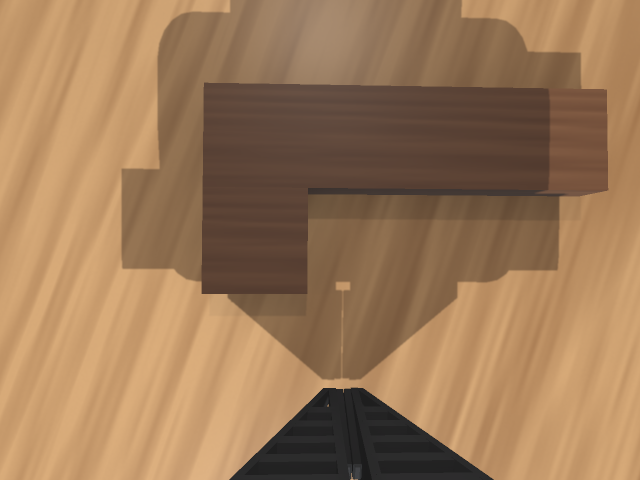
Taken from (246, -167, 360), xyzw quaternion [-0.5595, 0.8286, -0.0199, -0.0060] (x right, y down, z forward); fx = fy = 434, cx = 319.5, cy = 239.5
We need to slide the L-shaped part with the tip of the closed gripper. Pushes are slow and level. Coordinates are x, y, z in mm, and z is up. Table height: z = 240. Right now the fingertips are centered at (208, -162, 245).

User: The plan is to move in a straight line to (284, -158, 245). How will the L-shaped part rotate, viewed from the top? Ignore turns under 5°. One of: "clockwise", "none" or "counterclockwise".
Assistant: clockwise

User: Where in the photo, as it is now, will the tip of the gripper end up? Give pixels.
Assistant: (221, 132)

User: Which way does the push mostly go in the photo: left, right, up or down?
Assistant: up

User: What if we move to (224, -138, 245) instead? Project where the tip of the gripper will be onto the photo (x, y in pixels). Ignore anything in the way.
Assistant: (235, 371)

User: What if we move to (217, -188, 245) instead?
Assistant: (418, 324)

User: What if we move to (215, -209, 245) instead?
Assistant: (490, 301)

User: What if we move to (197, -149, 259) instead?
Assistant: (312, 476)
